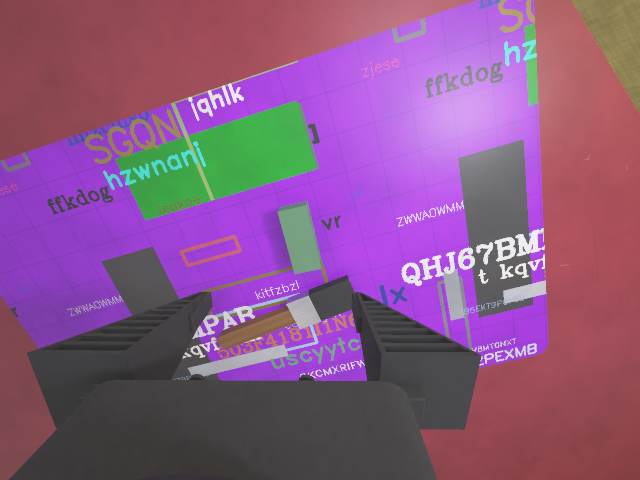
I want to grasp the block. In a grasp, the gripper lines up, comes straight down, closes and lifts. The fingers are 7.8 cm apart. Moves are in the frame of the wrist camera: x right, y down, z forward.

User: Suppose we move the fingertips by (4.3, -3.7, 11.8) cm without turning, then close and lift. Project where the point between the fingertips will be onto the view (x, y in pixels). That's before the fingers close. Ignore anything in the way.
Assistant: (342, 236)

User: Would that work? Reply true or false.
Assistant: false
